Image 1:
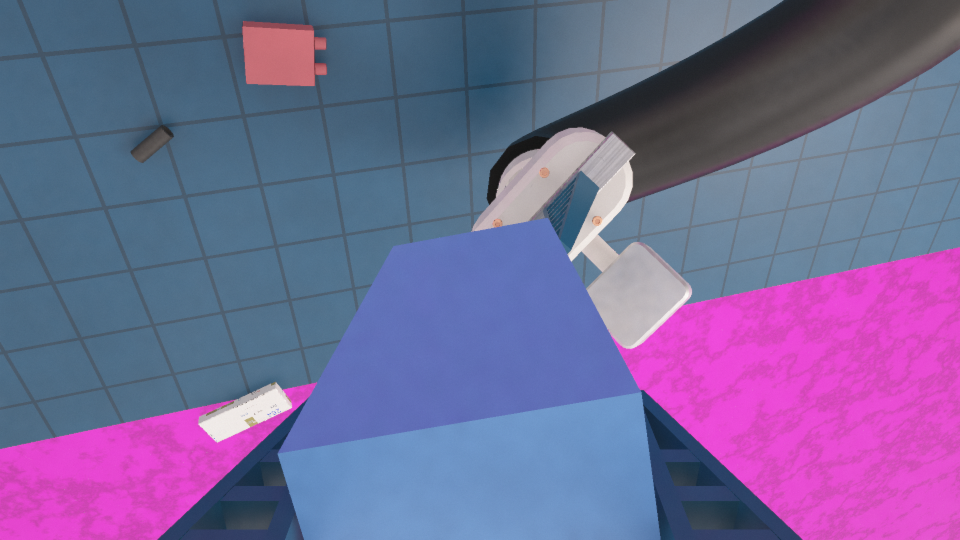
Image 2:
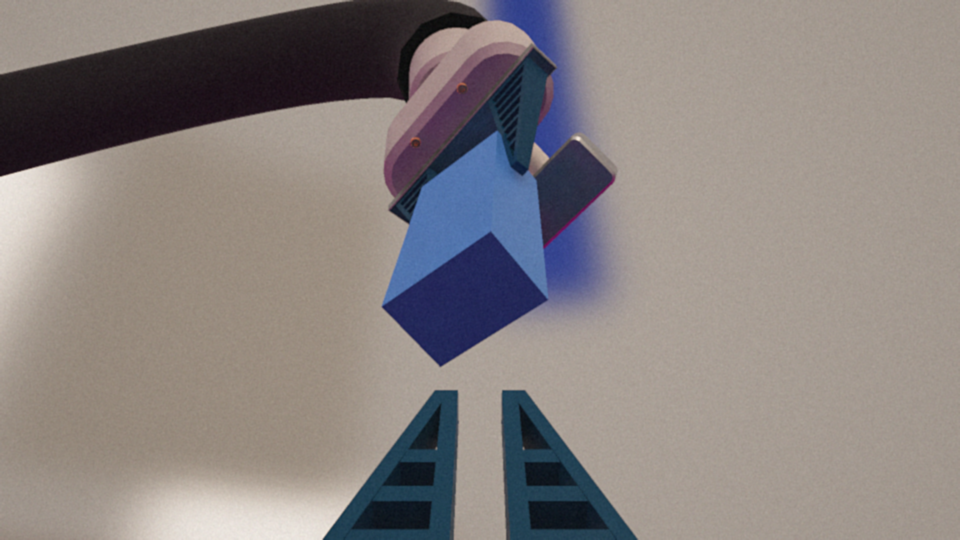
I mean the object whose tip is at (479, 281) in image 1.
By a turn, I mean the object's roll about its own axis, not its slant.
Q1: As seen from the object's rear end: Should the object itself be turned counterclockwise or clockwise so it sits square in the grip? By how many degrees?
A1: Clockwise, 10.6°

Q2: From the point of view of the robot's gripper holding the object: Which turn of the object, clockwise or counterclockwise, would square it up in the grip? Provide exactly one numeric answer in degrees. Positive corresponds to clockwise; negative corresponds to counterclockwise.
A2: 10.6

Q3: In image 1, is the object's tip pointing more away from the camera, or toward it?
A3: Away

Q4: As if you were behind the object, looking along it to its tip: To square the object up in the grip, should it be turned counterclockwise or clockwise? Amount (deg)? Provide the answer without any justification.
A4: Clockwise, 10.6°

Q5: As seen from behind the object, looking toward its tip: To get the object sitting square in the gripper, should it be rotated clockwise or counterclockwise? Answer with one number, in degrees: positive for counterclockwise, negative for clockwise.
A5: -10.6
